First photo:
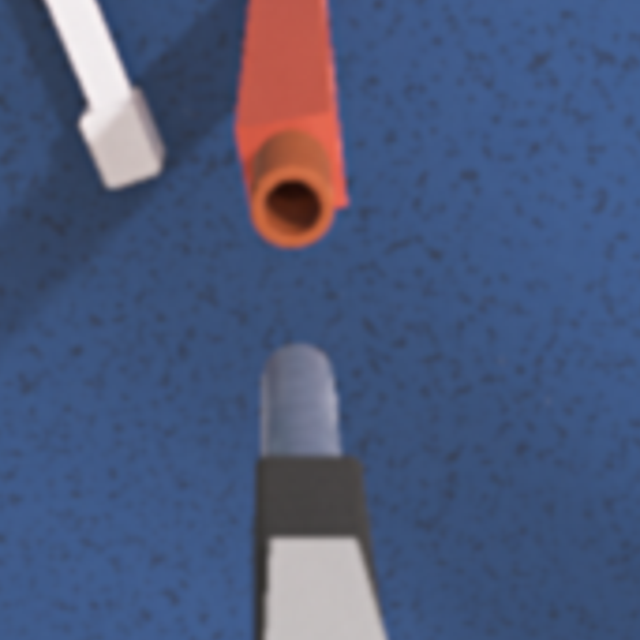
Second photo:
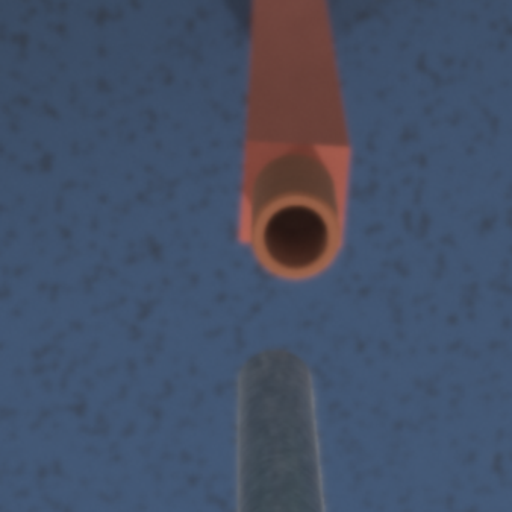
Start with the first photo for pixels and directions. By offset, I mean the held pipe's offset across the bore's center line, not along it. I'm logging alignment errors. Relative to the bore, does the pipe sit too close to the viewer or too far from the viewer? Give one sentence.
It sits too far from the viewer.
